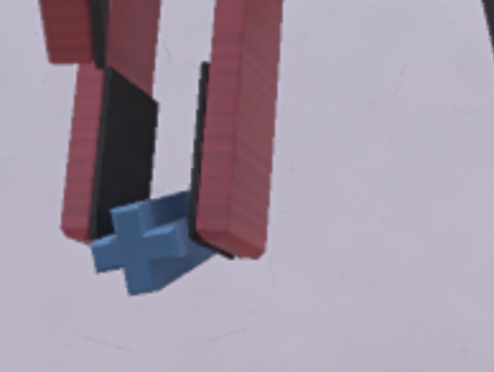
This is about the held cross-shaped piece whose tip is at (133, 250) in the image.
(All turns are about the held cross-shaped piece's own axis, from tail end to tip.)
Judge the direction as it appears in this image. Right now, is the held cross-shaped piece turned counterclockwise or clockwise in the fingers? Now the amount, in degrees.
10° counterclockwise
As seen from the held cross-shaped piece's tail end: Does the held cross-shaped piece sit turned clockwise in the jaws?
yes
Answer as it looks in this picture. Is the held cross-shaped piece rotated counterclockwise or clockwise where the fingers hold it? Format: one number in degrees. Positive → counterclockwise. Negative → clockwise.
+10
